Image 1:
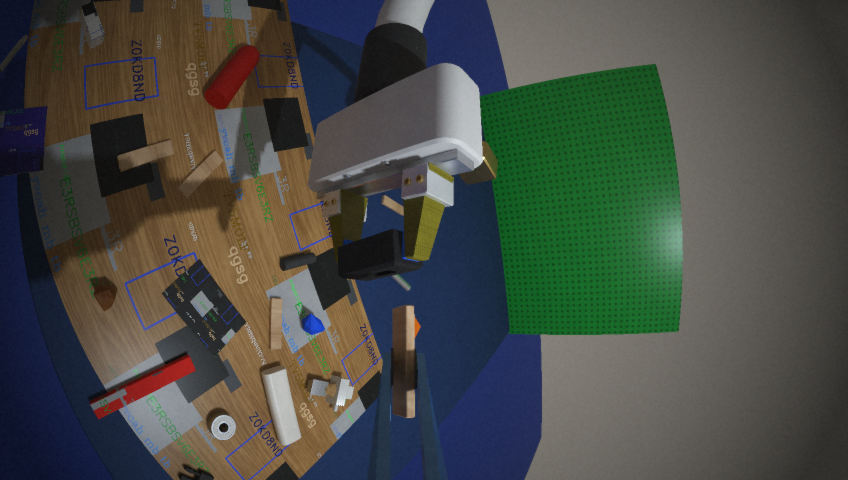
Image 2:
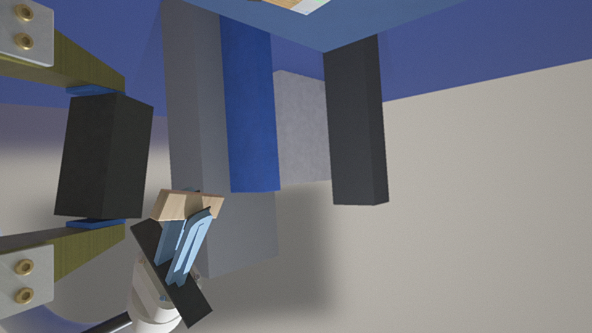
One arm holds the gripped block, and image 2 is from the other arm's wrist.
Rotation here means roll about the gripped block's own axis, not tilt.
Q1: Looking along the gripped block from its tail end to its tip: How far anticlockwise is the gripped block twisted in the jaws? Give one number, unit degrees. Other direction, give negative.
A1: -29.3
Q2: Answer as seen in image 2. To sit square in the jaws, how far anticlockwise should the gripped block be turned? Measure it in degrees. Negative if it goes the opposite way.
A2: -29.3
